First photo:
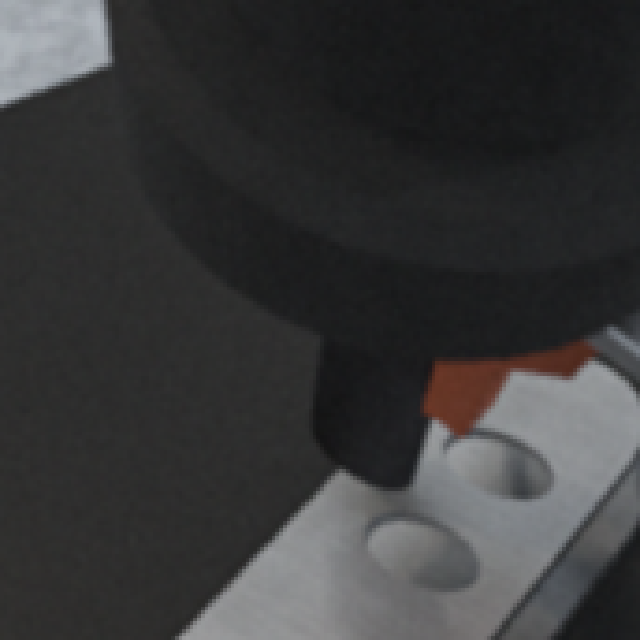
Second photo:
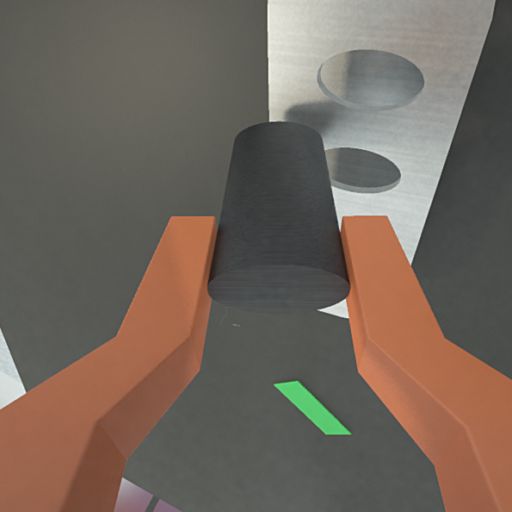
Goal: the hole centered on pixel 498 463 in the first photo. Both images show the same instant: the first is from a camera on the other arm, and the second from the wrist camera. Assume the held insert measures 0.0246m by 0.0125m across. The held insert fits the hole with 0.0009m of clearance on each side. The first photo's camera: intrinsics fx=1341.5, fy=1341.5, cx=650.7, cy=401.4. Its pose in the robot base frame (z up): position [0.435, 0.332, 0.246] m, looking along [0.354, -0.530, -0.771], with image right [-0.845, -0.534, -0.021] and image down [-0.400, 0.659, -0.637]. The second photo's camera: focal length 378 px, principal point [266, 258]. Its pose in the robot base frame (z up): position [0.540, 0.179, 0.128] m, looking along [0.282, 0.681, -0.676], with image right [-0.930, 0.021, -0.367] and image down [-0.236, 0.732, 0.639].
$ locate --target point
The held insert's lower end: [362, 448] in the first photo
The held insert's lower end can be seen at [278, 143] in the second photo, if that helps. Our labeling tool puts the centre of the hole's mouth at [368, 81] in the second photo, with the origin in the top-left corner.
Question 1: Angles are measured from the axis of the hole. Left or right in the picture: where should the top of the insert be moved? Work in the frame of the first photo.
Left

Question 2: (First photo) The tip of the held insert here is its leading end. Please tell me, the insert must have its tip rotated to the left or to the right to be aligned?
To the right.

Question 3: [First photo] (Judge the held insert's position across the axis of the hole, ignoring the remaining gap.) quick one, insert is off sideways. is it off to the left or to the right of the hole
to the left

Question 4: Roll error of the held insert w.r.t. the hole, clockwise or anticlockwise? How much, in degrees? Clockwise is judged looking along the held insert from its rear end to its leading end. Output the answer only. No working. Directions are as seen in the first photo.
0 deg

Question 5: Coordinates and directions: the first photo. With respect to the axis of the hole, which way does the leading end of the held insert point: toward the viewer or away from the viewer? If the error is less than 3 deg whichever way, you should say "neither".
Away

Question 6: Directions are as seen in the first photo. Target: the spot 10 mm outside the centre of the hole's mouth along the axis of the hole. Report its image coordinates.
[492, 432]

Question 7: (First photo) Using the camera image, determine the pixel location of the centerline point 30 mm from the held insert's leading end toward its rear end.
[377, 377]

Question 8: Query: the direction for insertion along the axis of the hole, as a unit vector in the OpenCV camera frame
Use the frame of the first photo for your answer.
[0.02, 0.64, 0.77]

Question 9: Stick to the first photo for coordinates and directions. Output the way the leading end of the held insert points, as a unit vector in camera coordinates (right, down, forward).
[-0.27, 0.46, 0.85]

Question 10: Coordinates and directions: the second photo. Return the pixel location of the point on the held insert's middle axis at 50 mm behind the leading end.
[278, 271]

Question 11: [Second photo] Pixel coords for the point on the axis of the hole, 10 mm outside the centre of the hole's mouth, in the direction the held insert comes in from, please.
[360, 95]

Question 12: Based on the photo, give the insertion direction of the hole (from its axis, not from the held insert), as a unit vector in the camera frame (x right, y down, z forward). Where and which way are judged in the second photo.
[0.37, -0.64, 0.68]

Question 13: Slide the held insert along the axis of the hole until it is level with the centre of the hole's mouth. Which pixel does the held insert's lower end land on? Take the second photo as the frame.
[288, 130]

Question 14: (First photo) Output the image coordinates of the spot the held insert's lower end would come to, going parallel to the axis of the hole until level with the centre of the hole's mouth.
[370, 473]

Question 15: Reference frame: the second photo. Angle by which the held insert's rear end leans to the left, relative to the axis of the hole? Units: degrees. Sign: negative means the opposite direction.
-20

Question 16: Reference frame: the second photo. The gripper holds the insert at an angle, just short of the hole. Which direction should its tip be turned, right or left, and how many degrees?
Right, 20 degrees
